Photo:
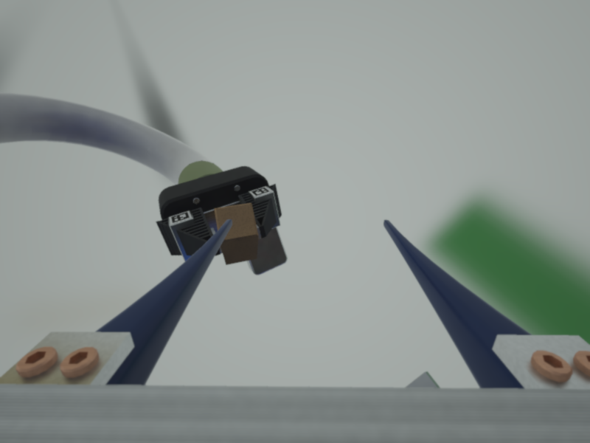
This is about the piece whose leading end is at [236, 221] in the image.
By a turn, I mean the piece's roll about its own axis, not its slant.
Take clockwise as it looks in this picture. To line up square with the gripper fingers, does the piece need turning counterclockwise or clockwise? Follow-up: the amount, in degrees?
11.8 deg counterclockwise

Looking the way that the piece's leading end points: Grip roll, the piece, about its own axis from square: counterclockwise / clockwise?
counterclockwise

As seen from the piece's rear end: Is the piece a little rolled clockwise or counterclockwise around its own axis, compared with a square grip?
counterclockwise
